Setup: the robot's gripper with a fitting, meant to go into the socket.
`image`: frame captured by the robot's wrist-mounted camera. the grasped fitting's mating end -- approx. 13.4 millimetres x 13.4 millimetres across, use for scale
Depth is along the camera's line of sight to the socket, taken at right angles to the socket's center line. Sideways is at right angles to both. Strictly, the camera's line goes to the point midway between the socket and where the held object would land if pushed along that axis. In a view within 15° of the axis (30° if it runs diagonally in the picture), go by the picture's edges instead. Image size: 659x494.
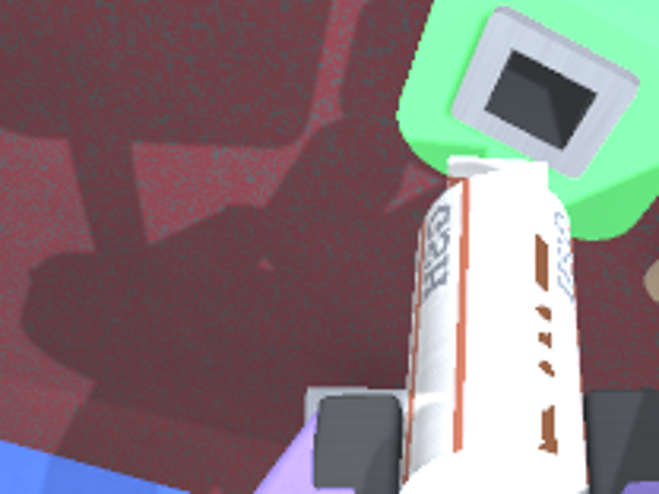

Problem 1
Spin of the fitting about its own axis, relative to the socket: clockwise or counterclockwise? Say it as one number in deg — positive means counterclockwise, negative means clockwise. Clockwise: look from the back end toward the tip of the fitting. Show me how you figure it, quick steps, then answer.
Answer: Across its tip, its midline runs from (449,186) to (538,191)
Matched to the socket, that would run from (451,179) to (536,198)
So it's rolled about 13° counterclockwise
So: 13

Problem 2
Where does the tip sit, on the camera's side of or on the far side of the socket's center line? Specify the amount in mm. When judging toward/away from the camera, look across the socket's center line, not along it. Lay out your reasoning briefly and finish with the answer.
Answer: Tip at (494,188), socket at (538,102)
Gap along the axis ≈ 13.3 mm
Pushed straight in, it lands at (524,129)
Its miss has a component of 30.5 px away from the camera
Scale that way ≈ 4.79 px/mm
Offset = 30.5 / 4.79 = 6.4 mm
So: Far side, 6.4 mm

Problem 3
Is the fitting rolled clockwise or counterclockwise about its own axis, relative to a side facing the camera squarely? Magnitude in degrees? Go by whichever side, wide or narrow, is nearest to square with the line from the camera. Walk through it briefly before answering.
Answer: Across its tip, its midline runs from (449,186) to (538,191)
Square to the camera, that would run from (449,188) to (539,189)
So it's rolled about 5° clockwise
So: Clockwise, 5°

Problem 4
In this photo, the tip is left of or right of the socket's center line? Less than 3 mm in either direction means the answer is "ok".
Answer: ok

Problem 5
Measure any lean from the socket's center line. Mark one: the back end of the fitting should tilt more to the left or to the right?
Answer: left

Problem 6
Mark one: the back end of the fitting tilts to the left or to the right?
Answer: right

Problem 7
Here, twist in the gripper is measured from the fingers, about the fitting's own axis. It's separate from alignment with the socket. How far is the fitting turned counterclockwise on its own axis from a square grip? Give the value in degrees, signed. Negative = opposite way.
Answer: -7

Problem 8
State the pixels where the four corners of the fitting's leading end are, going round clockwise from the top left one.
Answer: (451,155), (544,161), (533,218), (447,214)

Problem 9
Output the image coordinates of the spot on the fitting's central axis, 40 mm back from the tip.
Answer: (493,462)

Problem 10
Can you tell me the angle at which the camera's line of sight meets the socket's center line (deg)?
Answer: 43°
